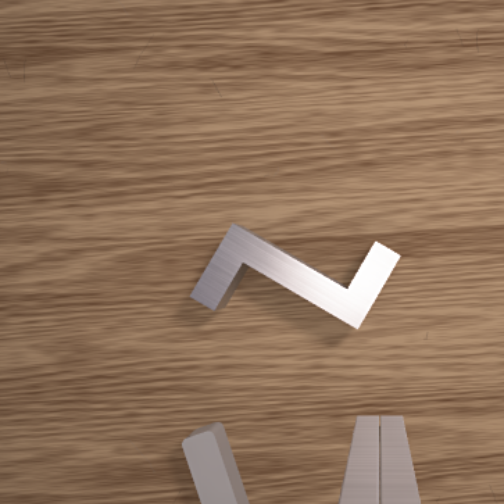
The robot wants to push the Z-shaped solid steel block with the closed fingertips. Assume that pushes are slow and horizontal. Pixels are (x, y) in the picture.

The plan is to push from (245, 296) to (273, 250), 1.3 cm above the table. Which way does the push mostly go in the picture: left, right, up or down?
up

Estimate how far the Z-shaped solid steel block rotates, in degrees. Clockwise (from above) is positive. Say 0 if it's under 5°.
19
